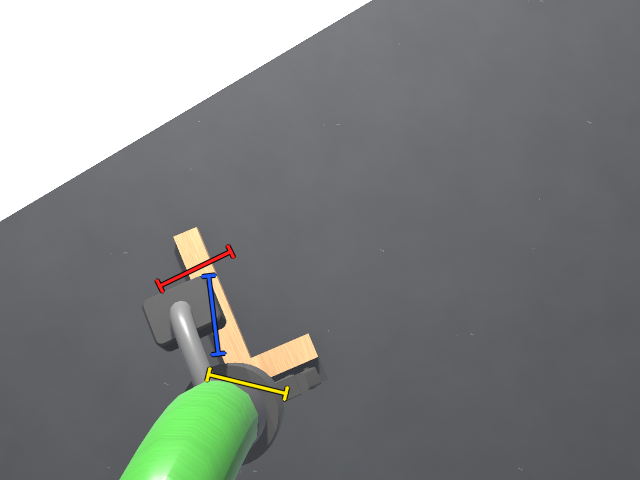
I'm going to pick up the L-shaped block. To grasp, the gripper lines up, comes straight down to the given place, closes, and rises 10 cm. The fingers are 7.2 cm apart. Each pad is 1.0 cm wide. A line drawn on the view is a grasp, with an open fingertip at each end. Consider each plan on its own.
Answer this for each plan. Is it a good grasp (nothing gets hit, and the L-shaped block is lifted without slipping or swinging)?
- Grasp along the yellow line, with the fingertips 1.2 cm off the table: No
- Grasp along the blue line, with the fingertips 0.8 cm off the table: No
